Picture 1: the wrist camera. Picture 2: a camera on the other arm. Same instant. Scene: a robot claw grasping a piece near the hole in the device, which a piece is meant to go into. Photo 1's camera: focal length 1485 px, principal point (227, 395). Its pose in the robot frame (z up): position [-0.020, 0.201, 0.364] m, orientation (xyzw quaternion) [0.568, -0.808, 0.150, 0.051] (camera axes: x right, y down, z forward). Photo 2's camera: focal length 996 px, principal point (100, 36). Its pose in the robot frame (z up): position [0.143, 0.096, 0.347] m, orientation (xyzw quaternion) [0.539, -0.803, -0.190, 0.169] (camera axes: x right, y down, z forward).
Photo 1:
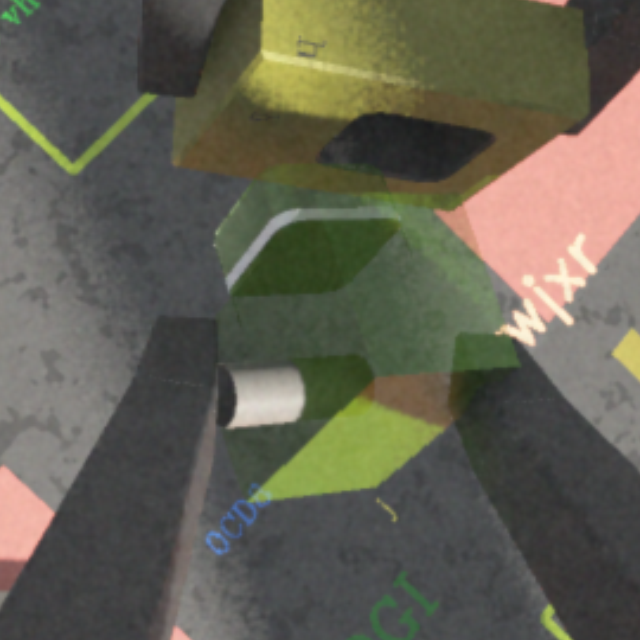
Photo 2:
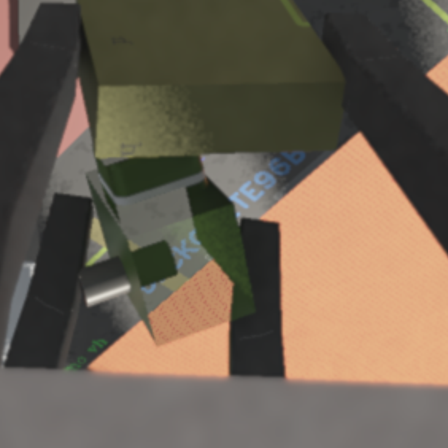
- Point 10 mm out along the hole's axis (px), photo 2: (215, 141)
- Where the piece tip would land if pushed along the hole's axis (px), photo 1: (297, 136)
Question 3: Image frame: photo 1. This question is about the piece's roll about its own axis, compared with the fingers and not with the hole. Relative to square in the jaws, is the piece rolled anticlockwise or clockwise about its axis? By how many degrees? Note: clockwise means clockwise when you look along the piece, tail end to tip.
Clockwise, 21.6°
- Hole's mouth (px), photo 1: (403, 149)
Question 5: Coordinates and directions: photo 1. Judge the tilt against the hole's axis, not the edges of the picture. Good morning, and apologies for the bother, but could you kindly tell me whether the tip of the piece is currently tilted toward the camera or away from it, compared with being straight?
Away
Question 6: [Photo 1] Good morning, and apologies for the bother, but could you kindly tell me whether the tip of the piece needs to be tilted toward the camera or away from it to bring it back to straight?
Toward
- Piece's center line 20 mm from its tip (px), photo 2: (162, 221)
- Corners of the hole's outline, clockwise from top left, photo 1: (312, 162), (367, 110), (500, 135), (436, 184)
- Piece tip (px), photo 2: (141, 138)
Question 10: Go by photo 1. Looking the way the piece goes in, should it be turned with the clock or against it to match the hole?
Against it
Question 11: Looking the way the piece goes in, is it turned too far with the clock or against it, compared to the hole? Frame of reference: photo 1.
With it
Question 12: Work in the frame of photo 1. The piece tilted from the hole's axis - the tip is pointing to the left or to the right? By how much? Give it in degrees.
Left, 19.0°
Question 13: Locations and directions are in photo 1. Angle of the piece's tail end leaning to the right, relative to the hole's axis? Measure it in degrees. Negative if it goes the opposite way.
+19.0
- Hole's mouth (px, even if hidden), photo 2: (220, 101)
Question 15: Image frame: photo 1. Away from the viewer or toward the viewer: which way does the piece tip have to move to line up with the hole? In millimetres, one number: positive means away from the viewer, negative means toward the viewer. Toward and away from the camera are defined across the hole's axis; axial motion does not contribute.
+4
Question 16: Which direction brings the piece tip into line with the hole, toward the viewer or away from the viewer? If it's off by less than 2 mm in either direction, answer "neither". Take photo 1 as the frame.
Away
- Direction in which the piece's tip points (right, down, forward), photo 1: [-0.27, -0.89, 0.36]
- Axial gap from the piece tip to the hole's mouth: 10 mm
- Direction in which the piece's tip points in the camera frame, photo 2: [-0.23, -0.94, -0.25]
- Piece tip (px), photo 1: (295, 202)
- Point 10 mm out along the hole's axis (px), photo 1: (402, 214)
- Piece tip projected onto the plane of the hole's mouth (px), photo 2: (145, 98)
